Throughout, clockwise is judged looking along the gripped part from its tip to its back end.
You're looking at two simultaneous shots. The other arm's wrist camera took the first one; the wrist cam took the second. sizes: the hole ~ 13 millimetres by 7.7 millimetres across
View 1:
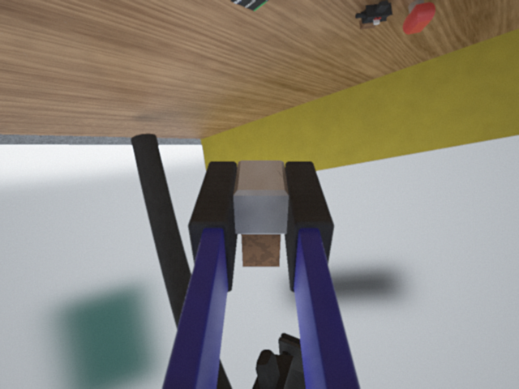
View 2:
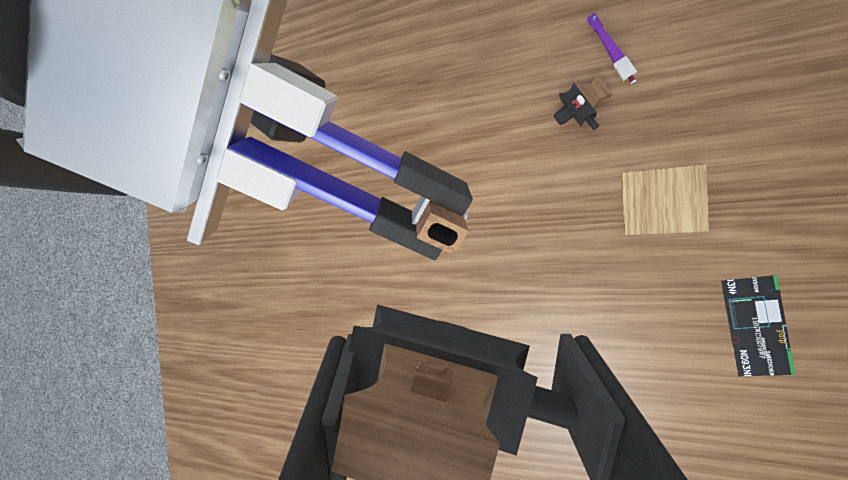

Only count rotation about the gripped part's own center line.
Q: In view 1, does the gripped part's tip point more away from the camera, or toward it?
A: toward
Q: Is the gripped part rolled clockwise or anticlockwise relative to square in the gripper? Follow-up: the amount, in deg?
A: 12° anticlockwise
